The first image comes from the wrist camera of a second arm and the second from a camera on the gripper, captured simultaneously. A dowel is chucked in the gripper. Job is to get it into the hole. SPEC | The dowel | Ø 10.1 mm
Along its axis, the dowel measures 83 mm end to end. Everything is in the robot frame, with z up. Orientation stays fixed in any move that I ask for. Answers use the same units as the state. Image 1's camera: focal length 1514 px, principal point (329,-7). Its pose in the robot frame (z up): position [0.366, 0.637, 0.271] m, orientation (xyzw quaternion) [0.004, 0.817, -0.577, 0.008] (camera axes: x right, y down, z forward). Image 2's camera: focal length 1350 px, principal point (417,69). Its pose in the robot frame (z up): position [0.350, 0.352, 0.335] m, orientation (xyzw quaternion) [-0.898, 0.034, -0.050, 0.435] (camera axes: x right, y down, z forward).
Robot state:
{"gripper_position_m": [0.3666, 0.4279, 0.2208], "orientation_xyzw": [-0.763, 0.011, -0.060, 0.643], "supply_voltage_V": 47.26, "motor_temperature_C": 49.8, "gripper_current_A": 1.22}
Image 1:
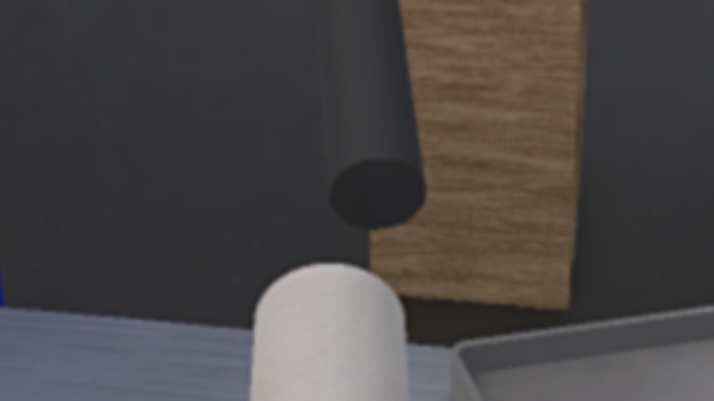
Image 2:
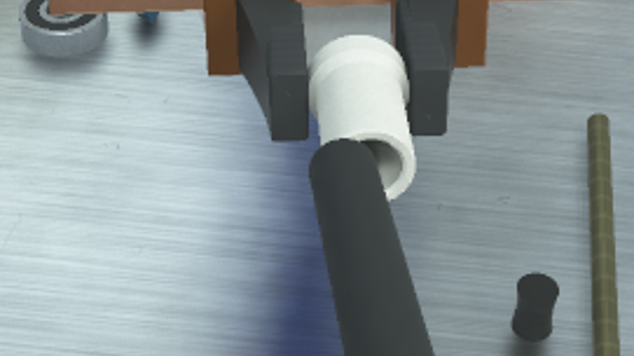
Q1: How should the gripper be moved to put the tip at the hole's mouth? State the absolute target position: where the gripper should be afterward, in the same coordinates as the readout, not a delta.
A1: [0.3717, 0.4374, 0.2119]
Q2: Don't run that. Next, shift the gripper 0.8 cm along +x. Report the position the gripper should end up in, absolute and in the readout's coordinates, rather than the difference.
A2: [0.3746, 0.4279, 0.2208]
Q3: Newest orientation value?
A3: [-0.763, 0.011, -0.060, 0.643]
